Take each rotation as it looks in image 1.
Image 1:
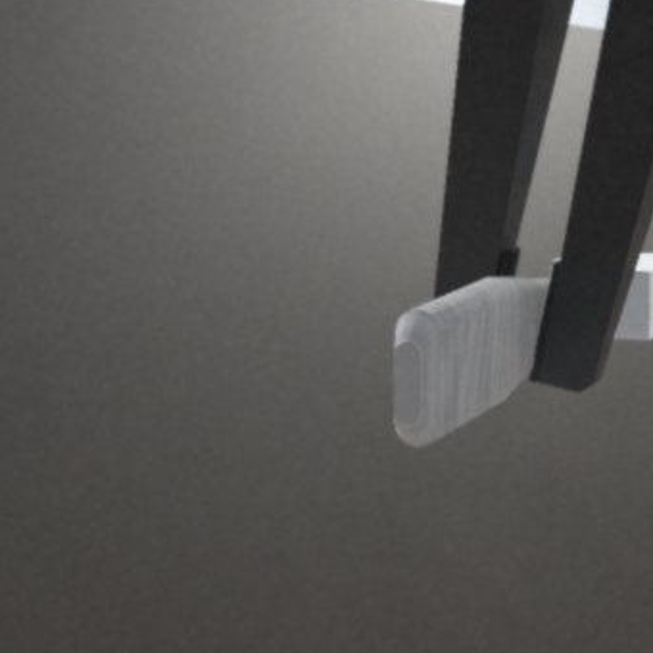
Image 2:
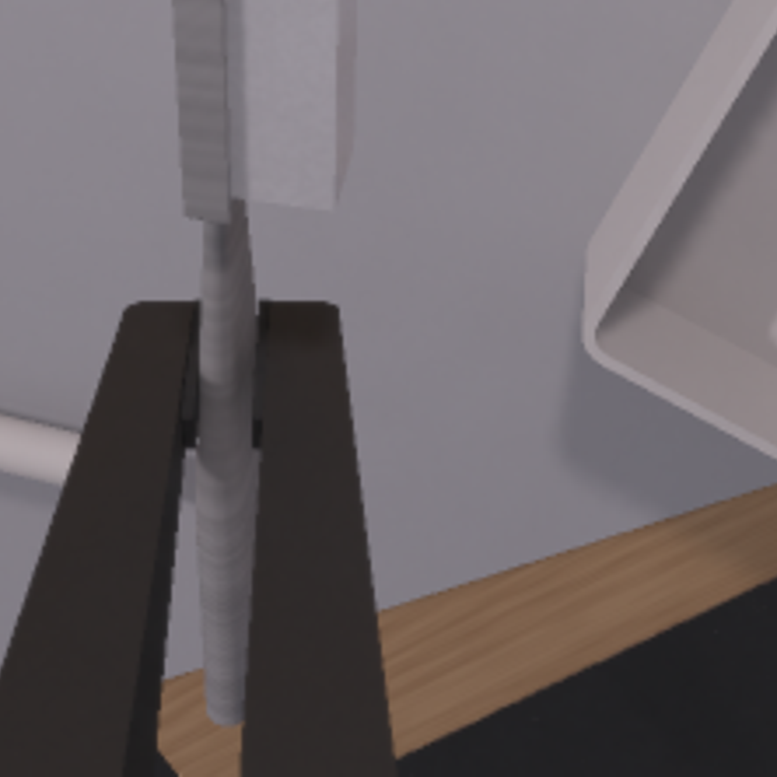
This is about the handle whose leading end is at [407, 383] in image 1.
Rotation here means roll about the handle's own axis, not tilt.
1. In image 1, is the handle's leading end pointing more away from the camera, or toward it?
Toward
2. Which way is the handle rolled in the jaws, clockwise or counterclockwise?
Counterclockwise
